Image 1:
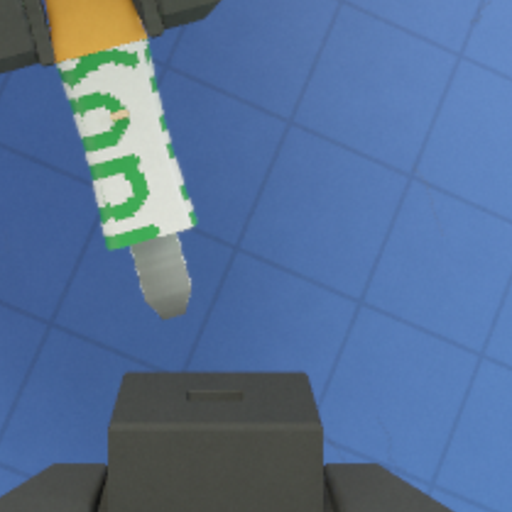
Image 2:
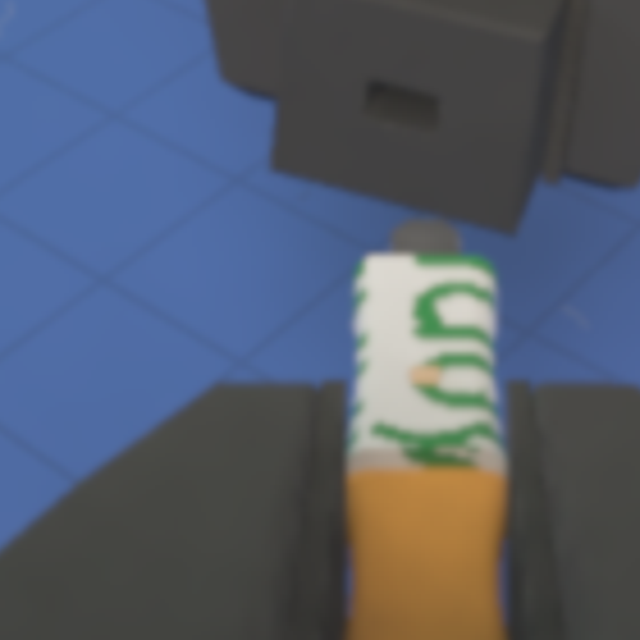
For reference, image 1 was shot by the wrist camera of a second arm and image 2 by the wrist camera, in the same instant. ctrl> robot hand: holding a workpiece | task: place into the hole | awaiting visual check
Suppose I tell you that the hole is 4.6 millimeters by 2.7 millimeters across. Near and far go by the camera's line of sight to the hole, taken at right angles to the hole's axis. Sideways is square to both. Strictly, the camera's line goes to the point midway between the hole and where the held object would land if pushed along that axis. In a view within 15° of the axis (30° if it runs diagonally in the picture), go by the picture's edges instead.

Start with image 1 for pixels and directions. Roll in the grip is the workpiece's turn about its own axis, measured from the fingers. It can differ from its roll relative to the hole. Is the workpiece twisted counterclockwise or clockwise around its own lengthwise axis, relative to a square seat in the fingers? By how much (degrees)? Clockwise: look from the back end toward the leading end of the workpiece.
0°
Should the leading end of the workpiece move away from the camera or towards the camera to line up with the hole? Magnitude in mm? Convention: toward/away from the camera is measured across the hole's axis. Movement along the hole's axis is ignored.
Towards, 3.9 mm
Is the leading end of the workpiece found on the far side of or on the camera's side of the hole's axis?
Far side
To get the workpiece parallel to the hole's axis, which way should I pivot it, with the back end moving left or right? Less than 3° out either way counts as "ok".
Right
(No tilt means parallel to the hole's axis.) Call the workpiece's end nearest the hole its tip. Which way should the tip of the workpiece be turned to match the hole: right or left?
Left
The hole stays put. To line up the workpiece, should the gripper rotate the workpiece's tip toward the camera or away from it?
Rotate the tip 2° toward the camera.
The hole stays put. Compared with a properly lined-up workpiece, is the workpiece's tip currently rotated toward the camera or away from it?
The tip is rotated 2° away from the camera.
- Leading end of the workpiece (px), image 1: (173, 315)
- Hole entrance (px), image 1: (215, 395)
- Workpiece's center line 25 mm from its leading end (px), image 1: (95, 29)
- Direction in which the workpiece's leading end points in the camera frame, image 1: [0.26, 0.96, 0.06]
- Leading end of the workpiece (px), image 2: (425, 226)
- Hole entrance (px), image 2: (401, 107)
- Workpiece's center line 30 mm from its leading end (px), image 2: (425, 602)
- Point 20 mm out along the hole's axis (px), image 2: (297, 299)
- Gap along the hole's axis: 5.6 mm
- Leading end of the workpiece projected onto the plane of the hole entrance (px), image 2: (449, 175)
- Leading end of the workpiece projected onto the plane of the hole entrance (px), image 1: (173, 381)
